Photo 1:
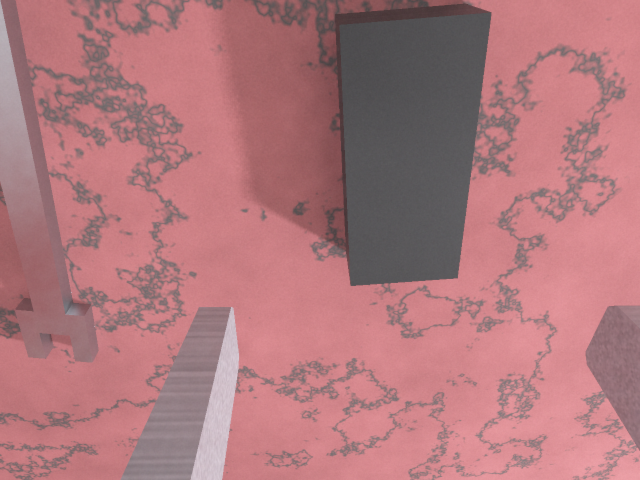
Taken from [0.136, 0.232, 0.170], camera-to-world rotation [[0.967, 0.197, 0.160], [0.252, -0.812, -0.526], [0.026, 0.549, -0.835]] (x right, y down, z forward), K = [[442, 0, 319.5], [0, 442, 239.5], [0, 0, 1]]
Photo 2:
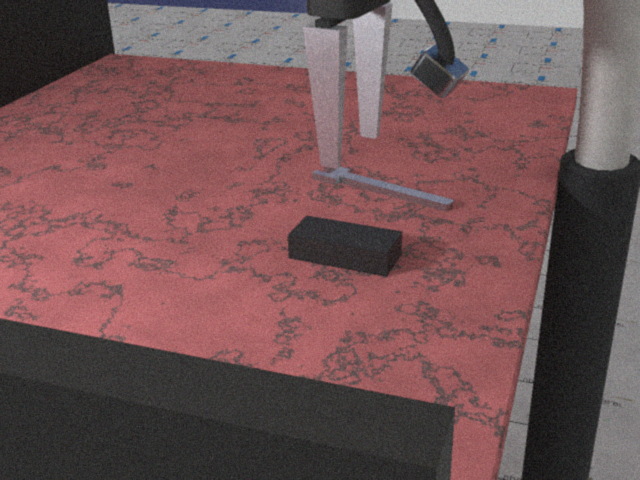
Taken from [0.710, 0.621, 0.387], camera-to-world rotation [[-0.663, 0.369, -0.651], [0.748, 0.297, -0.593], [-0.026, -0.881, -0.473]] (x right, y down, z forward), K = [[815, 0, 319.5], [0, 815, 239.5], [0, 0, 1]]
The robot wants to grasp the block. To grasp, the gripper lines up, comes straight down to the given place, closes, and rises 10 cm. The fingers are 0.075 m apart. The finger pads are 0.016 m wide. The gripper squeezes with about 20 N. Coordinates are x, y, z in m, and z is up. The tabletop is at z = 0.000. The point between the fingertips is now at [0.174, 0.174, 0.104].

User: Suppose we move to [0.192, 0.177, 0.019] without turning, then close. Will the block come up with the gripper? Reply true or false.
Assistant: true
